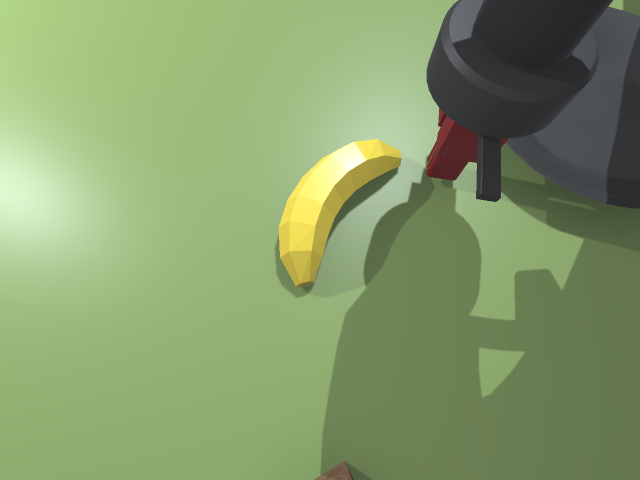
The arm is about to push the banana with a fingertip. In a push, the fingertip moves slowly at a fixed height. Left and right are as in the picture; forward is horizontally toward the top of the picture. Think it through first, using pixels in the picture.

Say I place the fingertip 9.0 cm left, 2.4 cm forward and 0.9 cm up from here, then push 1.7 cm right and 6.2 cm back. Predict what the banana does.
Center of mass: (330, 195)
Path: (319, 133) to (345, 211)
Looking along the push, its line passes 0.6 cm left of the center of mass.
Pushing on the left turns it clockwise.
Answer: It slides, and turns clockwise by about 35° (seen from above).
